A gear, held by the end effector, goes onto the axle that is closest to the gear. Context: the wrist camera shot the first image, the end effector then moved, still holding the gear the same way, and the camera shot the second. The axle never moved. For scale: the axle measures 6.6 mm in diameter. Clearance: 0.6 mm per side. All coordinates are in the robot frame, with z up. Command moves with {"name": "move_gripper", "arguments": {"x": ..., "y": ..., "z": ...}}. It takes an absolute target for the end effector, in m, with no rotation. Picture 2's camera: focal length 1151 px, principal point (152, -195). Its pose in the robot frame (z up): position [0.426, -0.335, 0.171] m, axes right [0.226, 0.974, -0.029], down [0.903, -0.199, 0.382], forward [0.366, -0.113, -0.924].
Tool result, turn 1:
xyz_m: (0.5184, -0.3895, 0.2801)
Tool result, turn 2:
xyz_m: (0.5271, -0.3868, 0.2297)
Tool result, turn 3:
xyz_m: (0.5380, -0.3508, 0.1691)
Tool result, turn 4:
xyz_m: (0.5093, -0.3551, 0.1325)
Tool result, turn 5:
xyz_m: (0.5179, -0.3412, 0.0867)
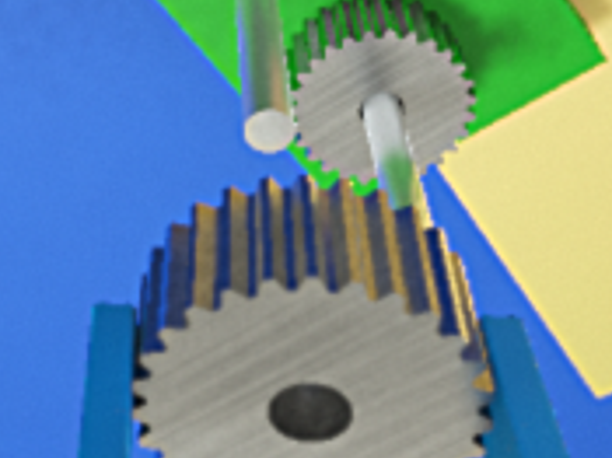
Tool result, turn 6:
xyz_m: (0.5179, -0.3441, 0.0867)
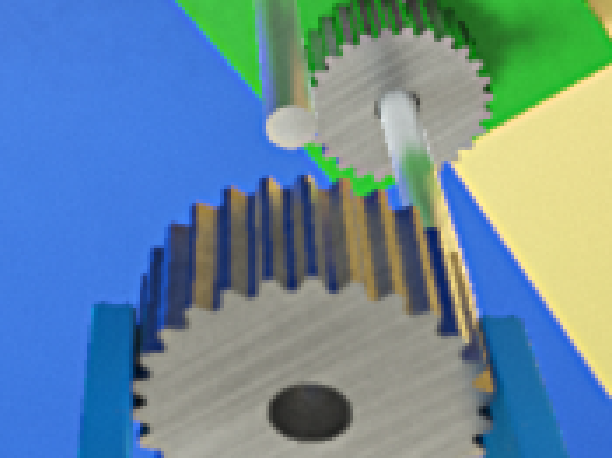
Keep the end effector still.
{"name": "move_gripper", "arguments": {"x": 0.5179, "y": -0.3441, "z": 0.0867}}
